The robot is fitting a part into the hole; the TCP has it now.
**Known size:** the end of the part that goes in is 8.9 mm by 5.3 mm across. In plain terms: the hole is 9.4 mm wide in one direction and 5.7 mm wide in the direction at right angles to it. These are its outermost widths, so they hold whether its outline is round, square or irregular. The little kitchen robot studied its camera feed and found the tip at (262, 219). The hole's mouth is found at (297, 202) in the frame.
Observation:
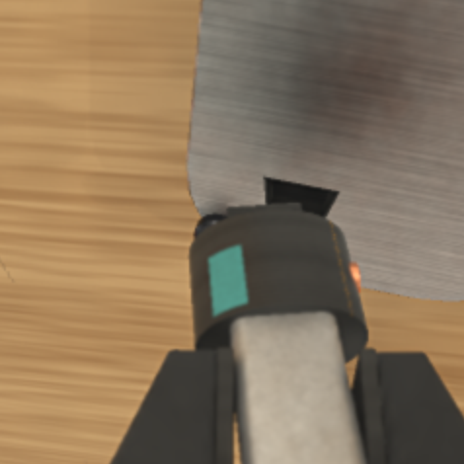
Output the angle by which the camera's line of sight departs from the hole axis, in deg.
39 degrees
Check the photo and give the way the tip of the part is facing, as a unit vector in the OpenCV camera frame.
[-0.06, -0.72, 0.69]
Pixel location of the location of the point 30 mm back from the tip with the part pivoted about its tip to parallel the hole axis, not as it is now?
(217, 415)
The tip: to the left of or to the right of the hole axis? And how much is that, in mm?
left, 3.9 mm
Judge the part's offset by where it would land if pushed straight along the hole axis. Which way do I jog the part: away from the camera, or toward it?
away
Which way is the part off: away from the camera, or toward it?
toward
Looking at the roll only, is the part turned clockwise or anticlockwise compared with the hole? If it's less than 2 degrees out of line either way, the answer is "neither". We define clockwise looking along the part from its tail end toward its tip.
anticlockwise
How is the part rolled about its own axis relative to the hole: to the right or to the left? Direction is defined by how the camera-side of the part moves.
left
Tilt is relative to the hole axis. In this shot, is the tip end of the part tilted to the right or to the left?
It's tilted to the left.
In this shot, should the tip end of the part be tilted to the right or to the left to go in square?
It should be tilted to the right.
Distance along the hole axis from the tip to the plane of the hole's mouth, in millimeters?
9.8 mm
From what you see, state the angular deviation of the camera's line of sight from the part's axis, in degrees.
45 degrees
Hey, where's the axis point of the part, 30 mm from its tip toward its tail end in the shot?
(295, 432)
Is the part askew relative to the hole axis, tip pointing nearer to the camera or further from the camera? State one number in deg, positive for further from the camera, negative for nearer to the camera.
-2
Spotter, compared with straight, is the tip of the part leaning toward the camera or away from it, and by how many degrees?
Toward the camera, 2°
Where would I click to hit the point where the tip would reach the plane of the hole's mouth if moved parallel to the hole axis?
(273, 172)
